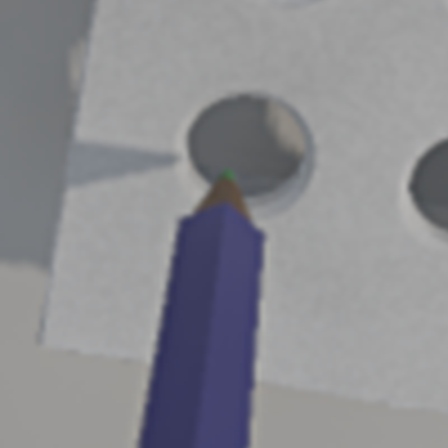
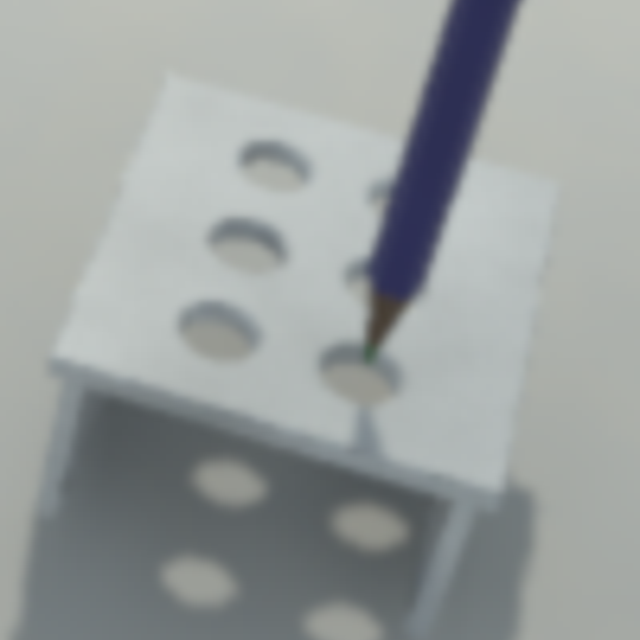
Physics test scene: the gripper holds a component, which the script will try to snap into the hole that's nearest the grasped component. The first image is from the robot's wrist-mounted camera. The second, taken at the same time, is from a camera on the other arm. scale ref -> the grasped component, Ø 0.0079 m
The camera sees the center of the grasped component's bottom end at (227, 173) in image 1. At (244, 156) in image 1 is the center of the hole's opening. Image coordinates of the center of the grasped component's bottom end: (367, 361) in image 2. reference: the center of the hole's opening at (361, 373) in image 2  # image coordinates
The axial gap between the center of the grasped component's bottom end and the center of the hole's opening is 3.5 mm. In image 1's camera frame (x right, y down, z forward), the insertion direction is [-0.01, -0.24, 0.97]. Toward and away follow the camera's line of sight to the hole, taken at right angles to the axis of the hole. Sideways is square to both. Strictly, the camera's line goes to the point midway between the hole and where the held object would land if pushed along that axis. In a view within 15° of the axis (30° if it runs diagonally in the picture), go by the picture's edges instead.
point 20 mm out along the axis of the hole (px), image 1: (231, 258)
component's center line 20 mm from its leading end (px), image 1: (213, 280)
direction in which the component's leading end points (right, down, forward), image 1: [-0.01, -0.24, 0.97]
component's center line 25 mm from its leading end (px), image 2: (414, 221)
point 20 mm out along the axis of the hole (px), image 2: (396, 264)
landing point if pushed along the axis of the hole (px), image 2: (361, 380)
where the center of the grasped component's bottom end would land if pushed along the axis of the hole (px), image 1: (230, 157)
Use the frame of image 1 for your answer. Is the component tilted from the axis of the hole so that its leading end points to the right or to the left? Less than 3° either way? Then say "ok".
ok
